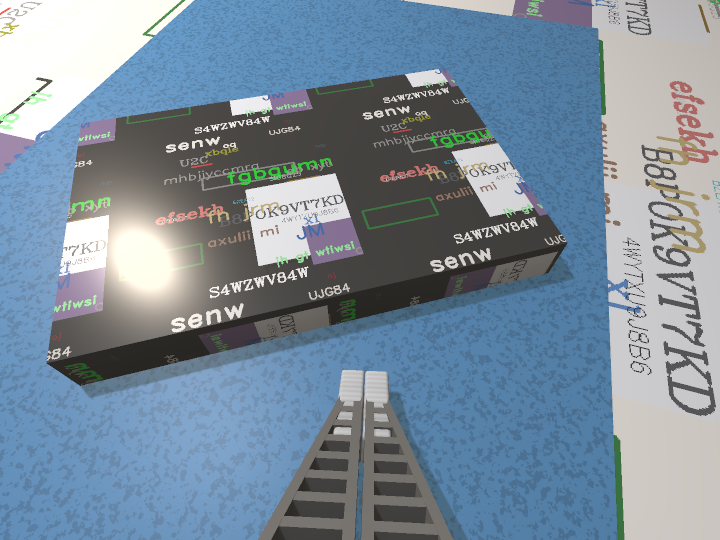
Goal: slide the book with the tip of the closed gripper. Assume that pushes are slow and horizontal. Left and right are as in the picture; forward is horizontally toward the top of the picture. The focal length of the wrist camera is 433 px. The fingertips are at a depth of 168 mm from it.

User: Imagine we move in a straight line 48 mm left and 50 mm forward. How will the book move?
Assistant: It slides, and turns clockwise by about 15° (seen from above).

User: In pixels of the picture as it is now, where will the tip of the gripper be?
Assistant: (257, 274)
